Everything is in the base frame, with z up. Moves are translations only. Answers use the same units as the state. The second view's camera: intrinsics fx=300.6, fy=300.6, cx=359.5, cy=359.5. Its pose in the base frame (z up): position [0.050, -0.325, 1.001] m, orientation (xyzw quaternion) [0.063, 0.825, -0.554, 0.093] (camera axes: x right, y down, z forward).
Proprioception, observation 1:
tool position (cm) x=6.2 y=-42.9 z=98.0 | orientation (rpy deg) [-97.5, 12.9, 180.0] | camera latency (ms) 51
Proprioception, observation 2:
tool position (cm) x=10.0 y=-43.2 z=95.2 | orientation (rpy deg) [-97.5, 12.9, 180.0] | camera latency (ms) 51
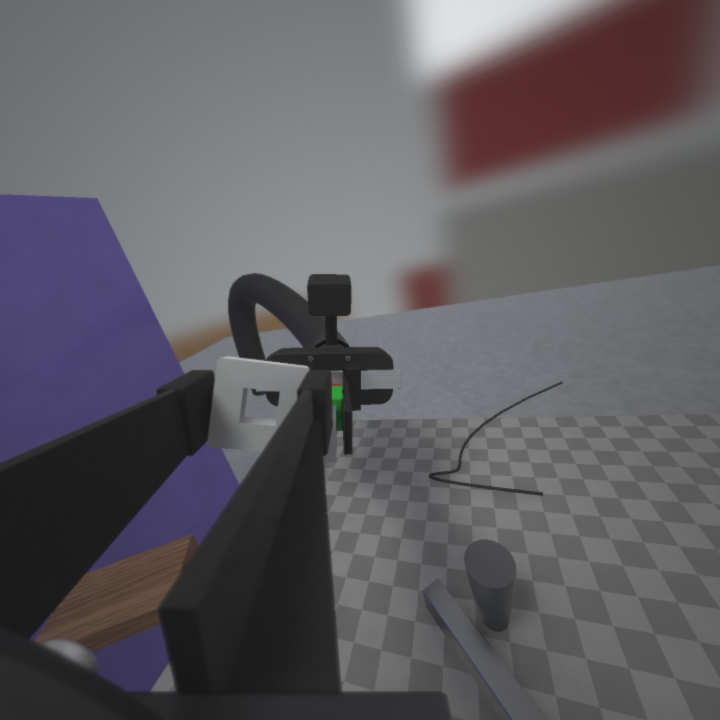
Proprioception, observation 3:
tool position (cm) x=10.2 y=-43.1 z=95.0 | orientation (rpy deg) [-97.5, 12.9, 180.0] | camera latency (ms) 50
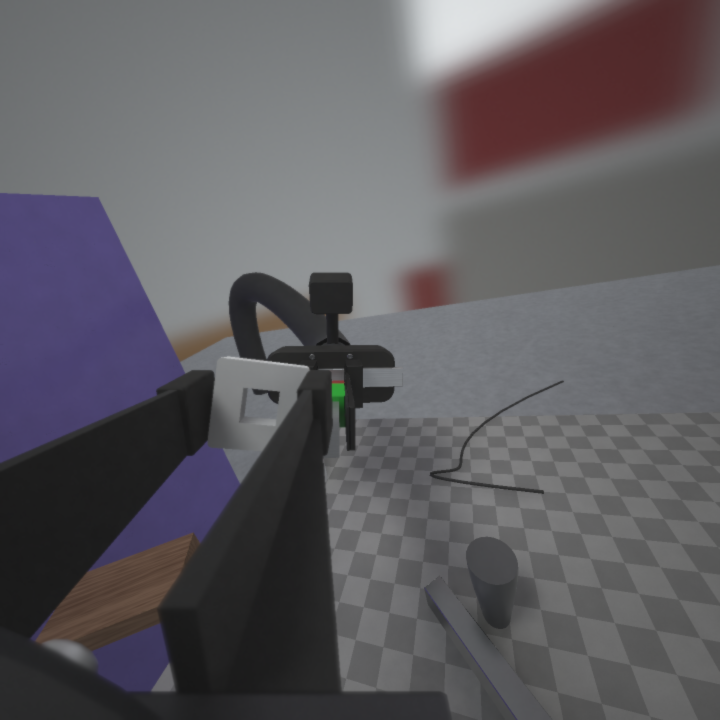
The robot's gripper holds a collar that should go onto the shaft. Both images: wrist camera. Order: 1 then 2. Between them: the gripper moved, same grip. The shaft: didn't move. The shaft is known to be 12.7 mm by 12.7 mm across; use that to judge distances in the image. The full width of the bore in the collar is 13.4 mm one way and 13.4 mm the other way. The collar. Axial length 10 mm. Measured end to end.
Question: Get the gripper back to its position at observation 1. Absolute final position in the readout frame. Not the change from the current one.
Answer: x=6.2 y=-42.9 z=98.0
